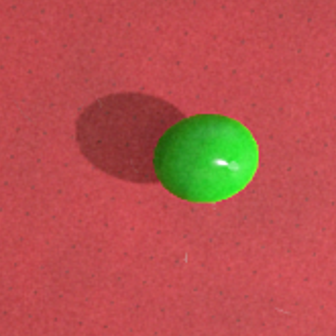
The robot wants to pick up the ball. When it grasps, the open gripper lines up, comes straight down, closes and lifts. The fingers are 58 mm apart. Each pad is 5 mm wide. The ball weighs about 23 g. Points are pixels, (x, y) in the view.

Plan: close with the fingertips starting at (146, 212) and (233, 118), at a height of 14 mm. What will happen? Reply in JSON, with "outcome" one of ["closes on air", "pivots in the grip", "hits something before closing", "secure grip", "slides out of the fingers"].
{"outcome": "secure grip"}
